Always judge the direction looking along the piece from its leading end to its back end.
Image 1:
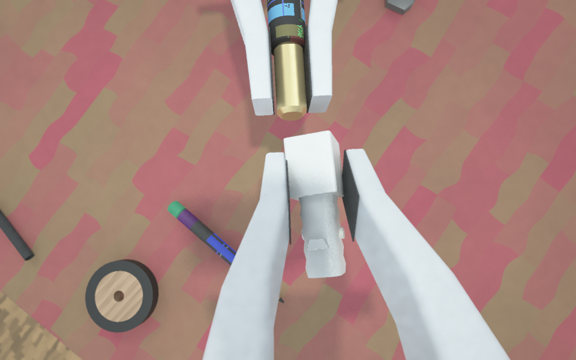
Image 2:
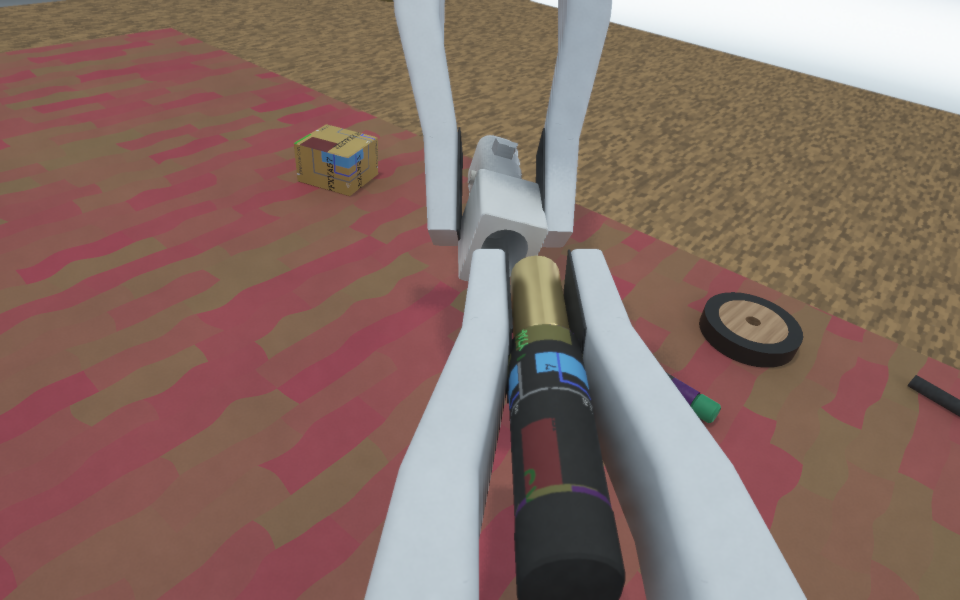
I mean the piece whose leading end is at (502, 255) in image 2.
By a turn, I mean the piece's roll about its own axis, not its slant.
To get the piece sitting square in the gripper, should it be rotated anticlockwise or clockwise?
anticlockwise
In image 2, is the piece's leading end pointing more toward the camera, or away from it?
toward
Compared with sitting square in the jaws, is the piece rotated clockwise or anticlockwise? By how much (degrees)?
clockwise, 17°
